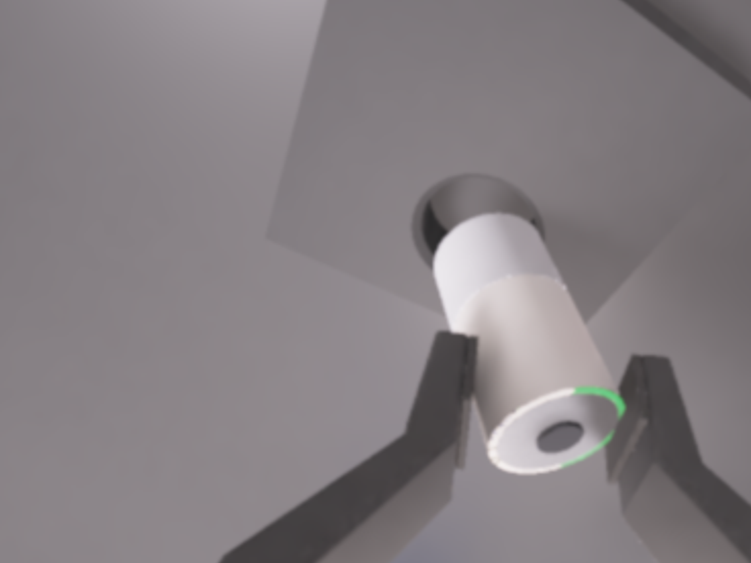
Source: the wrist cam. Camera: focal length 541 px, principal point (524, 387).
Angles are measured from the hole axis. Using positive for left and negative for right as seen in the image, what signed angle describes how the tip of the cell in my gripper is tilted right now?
18°
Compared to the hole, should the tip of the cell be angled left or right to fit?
Right.
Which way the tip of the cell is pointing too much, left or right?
It points too much to the left.
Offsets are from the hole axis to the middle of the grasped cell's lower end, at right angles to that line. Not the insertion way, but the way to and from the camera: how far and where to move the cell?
2.6 mm closer to the camera
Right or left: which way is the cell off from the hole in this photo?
It's off to the right.
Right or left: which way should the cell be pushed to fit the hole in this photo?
It should be pushed to the left.
